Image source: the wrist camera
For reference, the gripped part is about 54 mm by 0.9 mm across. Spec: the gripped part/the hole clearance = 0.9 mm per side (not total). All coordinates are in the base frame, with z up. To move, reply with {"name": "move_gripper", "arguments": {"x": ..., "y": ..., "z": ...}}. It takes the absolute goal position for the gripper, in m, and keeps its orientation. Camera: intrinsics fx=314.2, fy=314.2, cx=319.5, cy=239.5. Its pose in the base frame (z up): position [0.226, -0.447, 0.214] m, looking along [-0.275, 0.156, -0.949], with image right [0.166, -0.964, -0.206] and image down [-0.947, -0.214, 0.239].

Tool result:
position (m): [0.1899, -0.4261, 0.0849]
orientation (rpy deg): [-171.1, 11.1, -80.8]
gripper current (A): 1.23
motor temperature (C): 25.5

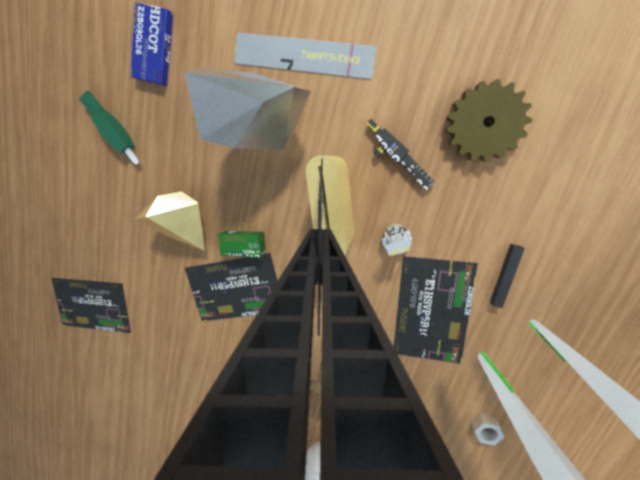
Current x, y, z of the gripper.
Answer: [0.1899, -0.4261, 0.0849]
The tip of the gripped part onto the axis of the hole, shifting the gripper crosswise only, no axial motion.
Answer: {"name": "move_gripper", "arguments": {"x": 0.1848, "y": -0.4281, "z": 0.0849}}
